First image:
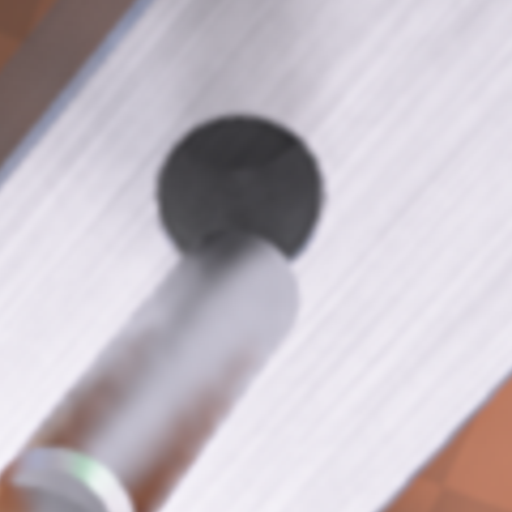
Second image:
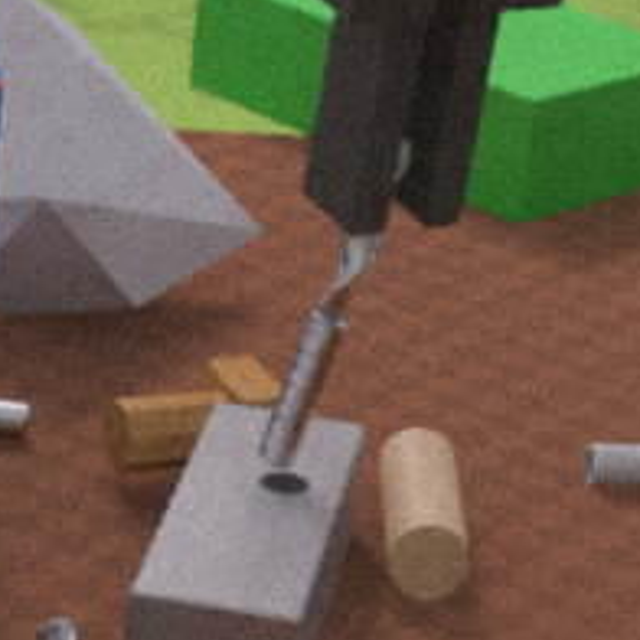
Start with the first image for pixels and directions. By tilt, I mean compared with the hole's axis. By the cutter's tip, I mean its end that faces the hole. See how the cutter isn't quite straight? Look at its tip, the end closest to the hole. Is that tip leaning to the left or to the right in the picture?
Right
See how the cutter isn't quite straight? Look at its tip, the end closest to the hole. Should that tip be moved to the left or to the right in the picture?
Left
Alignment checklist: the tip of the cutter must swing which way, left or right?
left
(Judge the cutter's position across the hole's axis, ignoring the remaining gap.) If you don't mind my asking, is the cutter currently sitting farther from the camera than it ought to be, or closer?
farther
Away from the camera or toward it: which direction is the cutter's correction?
Toward the camera.
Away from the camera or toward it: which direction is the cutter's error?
Away from the camera.
